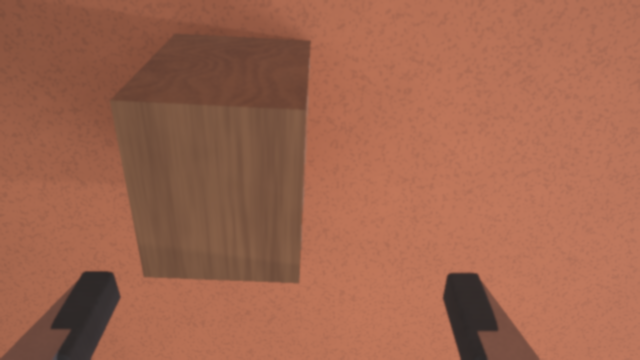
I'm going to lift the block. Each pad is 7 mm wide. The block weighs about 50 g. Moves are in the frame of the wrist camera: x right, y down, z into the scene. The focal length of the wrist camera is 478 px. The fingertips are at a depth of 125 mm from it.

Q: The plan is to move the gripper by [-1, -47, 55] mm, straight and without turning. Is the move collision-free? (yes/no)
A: no

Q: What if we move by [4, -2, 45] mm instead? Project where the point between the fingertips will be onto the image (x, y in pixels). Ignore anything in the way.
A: [302, 250]

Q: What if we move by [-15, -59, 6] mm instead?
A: [227, 63]

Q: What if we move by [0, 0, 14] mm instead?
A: [285, 274]

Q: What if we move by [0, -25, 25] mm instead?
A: [287, 188]

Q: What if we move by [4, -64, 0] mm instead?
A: [298, 38]
